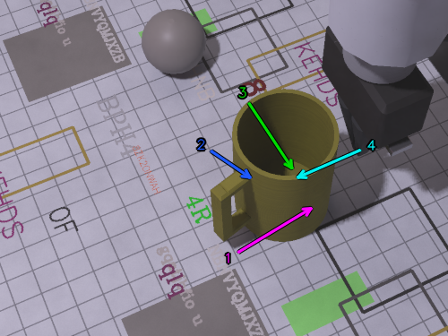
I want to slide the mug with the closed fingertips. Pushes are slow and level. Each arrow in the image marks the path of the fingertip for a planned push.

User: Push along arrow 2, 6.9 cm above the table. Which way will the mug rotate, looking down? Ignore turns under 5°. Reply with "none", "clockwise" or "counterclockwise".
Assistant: counterclockwise
